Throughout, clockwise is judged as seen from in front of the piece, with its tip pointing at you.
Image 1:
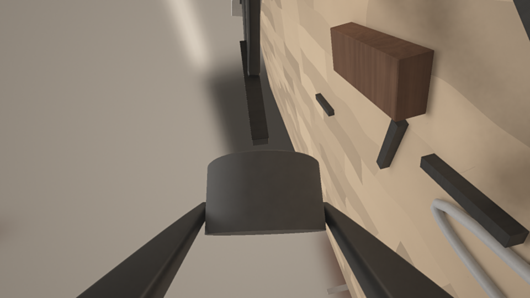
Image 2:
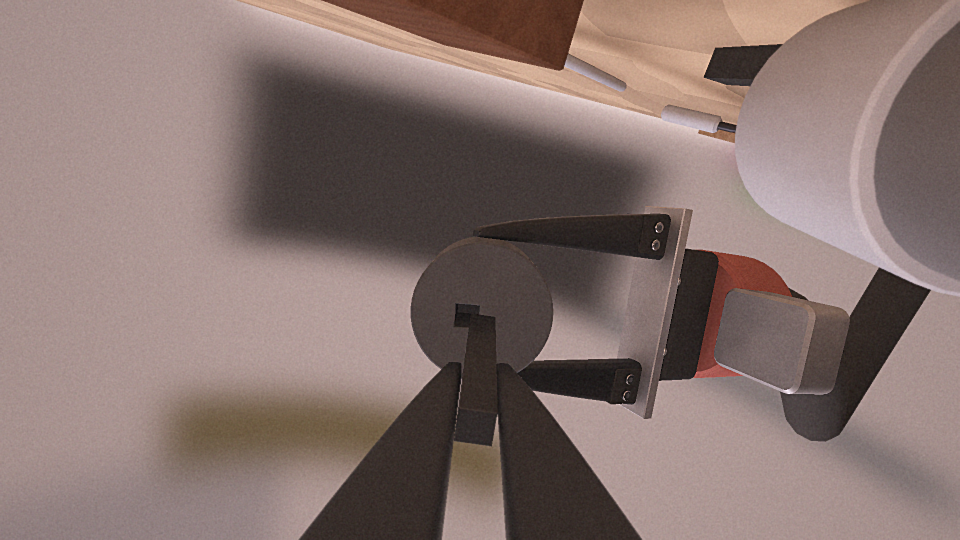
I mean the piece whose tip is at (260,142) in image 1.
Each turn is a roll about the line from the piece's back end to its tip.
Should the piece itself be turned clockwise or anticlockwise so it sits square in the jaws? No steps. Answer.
Clockwise
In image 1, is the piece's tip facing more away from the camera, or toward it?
Toward
